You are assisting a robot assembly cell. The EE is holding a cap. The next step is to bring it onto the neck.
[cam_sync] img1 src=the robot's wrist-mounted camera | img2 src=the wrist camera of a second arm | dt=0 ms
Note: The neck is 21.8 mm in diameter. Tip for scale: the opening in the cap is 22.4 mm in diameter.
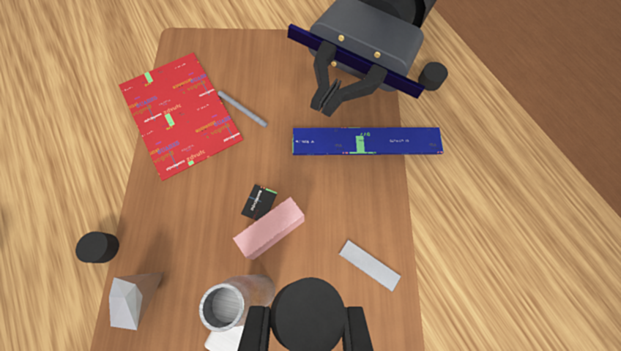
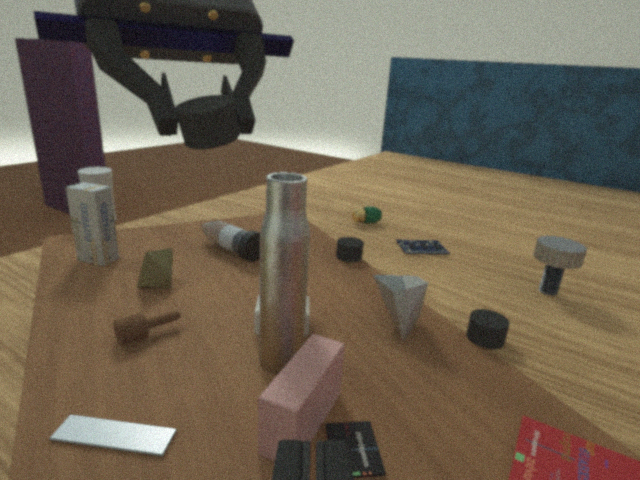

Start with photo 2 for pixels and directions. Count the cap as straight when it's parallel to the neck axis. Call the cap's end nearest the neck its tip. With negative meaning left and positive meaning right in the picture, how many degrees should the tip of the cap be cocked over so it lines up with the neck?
-11°

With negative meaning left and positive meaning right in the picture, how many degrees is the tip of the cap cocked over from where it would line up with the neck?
11°

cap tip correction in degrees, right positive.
-11

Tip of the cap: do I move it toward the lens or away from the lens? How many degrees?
Toward the lens, 11°

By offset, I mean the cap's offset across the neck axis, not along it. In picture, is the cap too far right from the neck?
No

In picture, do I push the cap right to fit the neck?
Yes

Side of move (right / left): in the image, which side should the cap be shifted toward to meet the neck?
Right

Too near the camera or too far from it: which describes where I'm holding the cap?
Too near the camera.
